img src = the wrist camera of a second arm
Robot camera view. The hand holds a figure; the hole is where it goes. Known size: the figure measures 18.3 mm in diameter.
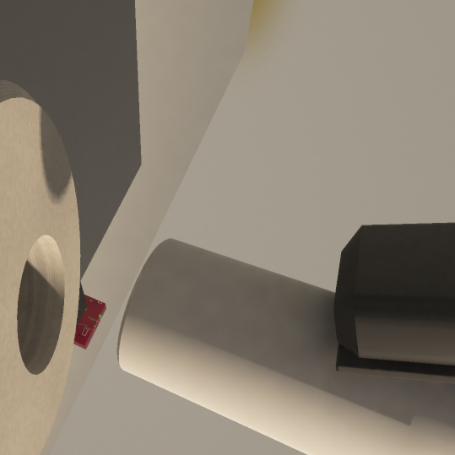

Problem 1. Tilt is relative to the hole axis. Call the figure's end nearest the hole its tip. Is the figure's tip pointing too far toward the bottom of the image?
No
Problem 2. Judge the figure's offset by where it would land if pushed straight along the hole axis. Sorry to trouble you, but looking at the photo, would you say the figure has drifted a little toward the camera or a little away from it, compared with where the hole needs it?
away
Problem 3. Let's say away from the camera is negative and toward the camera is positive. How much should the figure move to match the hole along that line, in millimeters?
+4 mm
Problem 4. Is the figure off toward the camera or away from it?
away
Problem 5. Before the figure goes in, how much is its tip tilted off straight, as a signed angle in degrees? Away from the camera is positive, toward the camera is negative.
+4°
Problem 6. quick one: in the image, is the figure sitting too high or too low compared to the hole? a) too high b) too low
a
